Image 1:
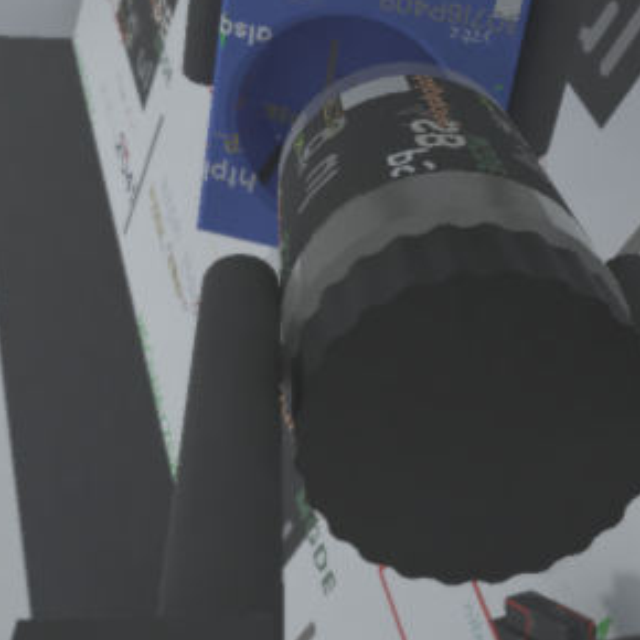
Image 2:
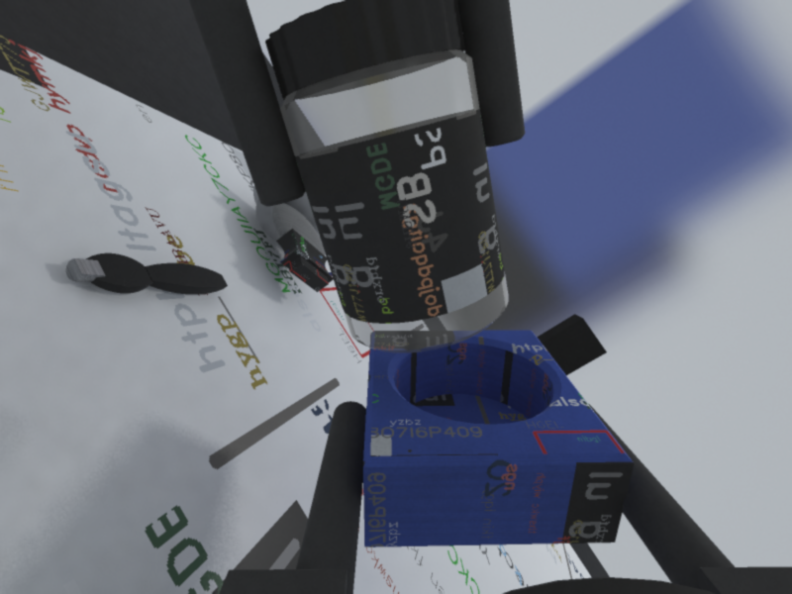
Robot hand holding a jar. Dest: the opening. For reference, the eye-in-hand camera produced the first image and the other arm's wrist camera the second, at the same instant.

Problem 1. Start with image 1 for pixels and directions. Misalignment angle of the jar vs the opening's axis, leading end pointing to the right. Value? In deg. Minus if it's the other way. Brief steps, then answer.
Leading end at [400, 175]
50 mm back along its center line: [441, 311]
If it were straight, that would be at [358, 306]
The difference has a component of 78.9 px to the right
At about 6.76 px/mm, that's 78.9 / 6.76 = 11.7 mm
Its rear end leans asin(11.7 / 50) = 14° that way, so its leading end points to the left
So: -14
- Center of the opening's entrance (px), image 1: [343, 128]
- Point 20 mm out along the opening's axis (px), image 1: [326, 162]
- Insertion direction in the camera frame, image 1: [0.21, -0.29, 0.93]
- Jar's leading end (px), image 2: [428, 313]
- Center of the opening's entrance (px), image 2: [472, 372]
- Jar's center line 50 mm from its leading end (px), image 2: [388, 144]
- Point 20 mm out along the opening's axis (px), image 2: [476, 314]
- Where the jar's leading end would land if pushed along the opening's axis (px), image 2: [425, 374]
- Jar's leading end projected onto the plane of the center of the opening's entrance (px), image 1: [412, 137]

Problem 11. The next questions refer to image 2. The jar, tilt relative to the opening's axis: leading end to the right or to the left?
Right

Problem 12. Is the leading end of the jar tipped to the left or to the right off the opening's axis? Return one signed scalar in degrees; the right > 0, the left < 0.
+14

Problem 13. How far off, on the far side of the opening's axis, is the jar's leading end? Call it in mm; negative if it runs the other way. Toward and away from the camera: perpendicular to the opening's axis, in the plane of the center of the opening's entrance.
-3.7
